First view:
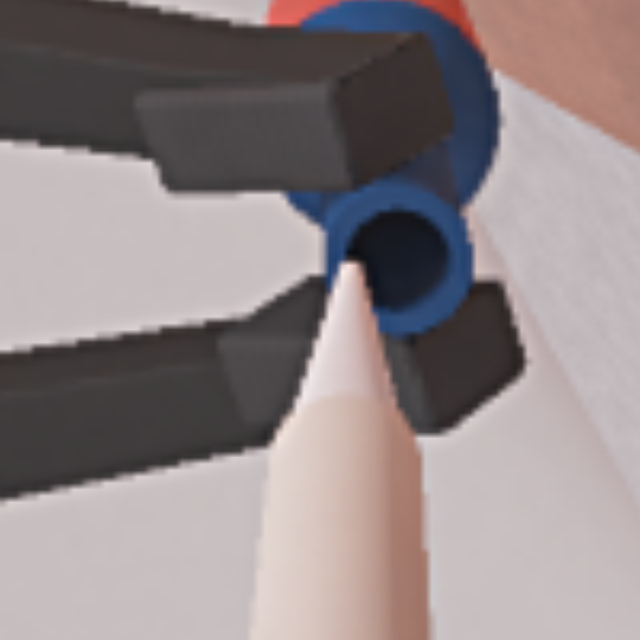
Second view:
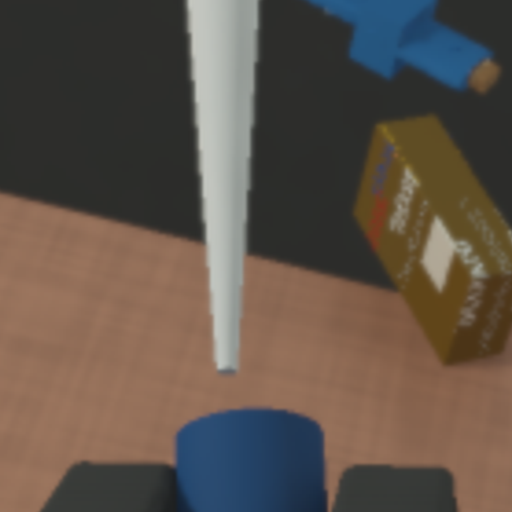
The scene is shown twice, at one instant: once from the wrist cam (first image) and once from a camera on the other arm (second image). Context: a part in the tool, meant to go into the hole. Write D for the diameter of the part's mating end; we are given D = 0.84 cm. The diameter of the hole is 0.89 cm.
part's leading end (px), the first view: (351, 271)
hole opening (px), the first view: (398, 261)
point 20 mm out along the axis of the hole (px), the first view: (405, 313)
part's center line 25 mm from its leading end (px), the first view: (349, 350)
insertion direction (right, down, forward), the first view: [-0.13, -0.29, 0.95]
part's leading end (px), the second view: (227, 371)
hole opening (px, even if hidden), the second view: (249, 437)
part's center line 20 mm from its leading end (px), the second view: (225, 168)
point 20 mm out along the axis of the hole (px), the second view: (241, 236)
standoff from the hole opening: 0.0047 m
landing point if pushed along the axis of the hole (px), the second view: (228, 421)
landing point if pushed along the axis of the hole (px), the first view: (350, 259)

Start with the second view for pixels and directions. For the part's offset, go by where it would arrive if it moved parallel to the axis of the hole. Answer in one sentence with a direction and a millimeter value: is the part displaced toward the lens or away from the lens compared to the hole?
It is displaced 3.6 mm toward the lens.

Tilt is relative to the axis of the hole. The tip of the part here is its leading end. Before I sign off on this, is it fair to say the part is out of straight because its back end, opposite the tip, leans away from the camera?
No

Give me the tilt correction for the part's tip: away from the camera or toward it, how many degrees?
Toward the camera, 2°

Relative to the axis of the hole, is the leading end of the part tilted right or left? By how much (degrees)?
1 degree left
